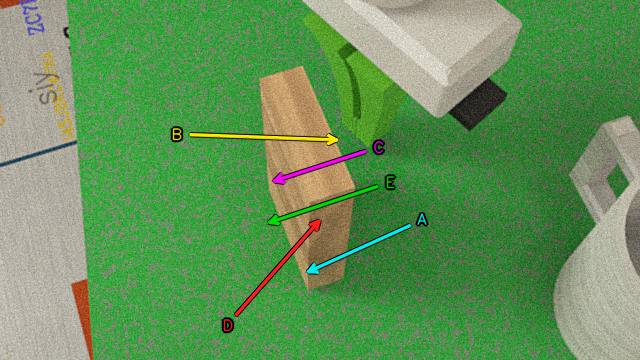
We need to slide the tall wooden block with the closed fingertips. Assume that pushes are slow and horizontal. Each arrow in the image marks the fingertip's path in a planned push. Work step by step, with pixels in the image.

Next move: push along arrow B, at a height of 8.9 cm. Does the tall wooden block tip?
Center of mass: [305, 188]
Path: [190, 134] to [336, 139]
The push is 8.9 cm up, and the edge of the base is 1.0 cm past the center of mass.
Tipping takes table friction over about 0.1, and most tables have more.
Answer: Yes.
